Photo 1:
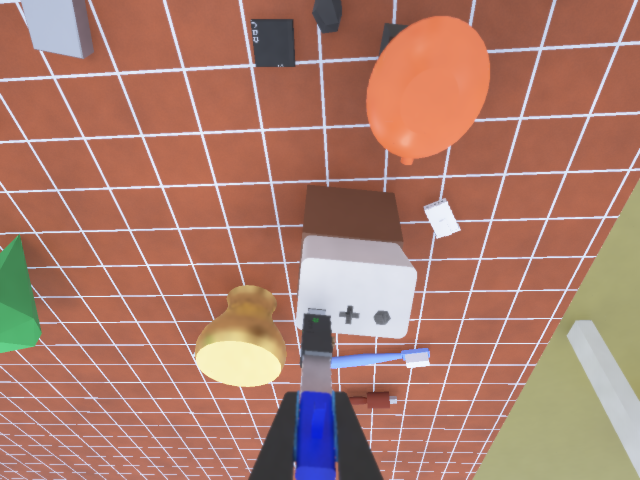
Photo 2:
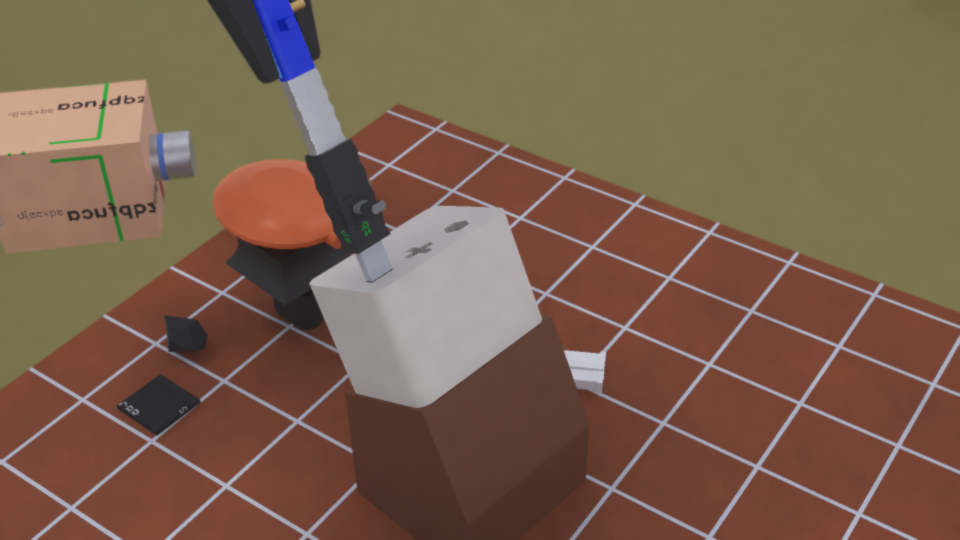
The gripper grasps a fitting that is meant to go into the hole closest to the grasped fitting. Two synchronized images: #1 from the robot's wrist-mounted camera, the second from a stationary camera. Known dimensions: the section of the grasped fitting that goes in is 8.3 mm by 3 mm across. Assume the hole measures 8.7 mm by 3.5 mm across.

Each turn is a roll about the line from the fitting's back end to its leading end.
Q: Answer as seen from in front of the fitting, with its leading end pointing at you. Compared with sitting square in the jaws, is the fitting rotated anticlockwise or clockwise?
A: Anticlockwise
